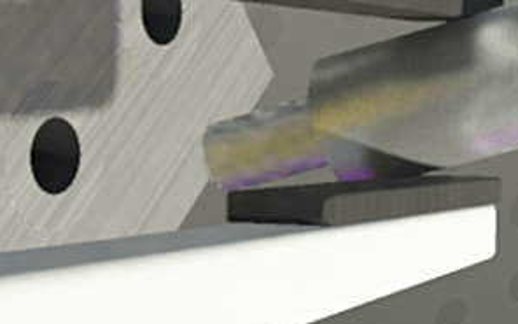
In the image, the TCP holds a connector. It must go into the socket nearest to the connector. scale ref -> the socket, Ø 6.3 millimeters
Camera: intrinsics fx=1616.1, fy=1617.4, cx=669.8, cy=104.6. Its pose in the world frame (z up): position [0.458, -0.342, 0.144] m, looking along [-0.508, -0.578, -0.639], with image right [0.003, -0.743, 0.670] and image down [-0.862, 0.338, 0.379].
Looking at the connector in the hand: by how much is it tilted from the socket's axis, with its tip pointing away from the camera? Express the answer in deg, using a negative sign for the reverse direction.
-4
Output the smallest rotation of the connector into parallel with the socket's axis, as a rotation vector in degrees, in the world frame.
[-12, -10, -5]
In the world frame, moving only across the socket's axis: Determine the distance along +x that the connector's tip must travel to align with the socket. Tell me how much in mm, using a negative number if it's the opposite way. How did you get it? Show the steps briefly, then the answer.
Move down in the image ≈ 0.0 mm, along [-0.84, 0.38, 0.39]
Move farther from the camera ≈ 0.1 mm, along [-0.53, -0.75, -0.40]
x: 0.0 × -0.84 + 0.1 × -0.53 = -0.1 mm
So: -0.1
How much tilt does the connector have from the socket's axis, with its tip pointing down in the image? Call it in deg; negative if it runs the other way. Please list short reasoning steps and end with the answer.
Tip at (212, 160)
20 mm back along its center line: (451, 94)
If it were straight, that would be at (450, 166)
The difference has a component of 73.0 px up in the image
At about 13.52 px/mm, that's 73.0 / 13.52 = 5.4 mm
Its rear end leans asin(5.4 / 20) = 16° that way, so its tip points down in the image
So: 16
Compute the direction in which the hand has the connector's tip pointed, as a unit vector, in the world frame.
[-0.32, 0.67, -0.67]
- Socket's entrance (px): (55, 155)
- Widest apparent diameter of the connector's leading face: 50 px
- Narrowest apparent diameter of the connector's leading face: 24 px
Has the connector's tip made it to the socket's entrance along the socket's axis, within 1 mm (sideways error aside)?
No
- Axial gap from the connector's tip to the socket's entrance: 14.4 mm
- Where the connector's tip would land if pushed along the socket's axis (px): (54, 156)
